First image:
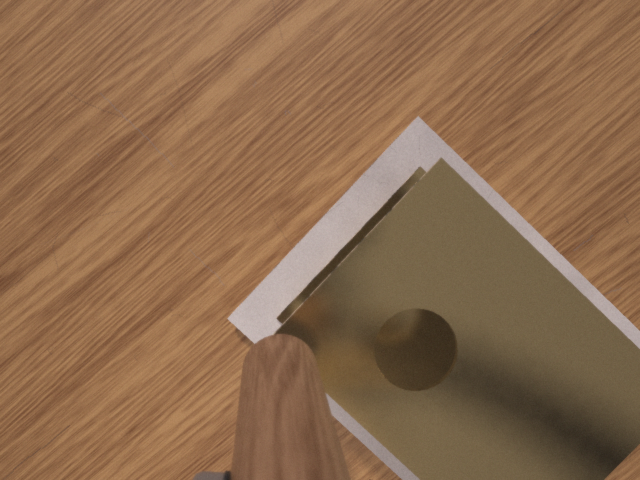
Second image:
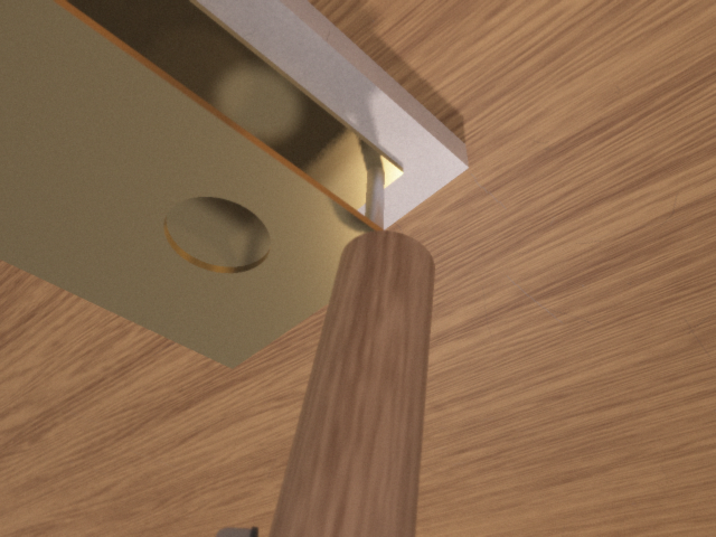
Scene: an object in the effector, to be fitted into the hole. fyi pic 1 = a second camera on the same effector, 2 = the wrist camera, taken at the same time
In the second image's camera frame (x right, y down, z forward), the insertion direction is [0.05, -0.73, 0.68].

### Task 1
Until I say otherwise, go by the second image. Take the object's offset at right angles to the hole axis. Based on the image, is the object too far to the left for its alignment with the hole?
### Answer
No
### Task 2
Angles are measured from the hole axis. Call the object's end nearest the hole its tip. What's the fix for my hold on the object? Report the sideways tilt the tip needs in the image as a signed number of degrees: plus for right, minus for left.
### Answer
-7°
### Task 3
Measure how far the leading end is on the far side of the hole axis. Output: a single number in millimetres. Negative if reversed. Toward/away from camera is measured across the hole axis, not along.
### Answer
-10.9
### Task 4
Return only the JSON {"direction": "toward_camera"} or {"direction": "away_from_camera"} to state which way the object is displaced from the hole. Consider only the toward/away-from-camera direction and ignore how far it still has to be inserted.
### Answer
{"direction": "toward_camera"}
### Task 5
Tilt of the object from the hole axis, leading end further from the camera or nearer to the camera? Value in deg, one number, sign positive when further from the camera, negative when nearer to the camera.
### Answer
2
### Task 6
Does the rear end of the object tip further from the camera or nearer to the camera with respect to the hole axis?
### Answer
nearer
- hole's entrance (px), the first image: (416, 349)
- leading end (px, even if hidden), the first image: (279, 367)
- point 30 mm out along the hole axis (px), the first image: (439, 383)
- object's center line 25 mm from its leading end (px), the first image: (283, 405)
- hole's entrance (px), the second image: (217, 237)
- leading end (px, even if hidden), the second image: (388, 261)
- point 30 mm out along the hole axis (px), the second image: (186, 337)
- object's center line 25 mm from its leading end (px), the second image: (373, 347)
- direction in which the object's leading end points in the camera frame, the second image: [0.15, -0.68, 0.72]
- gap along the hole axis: 9.1 mm
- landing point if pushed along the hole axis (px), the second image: (388, 233)
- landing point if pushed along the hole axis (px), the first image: (281, 358)
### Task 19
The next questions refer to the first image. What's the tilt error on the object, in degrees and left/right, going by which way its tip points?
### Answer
5° left
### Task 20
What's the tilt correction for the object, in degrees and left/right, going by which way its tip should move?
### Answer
5° right
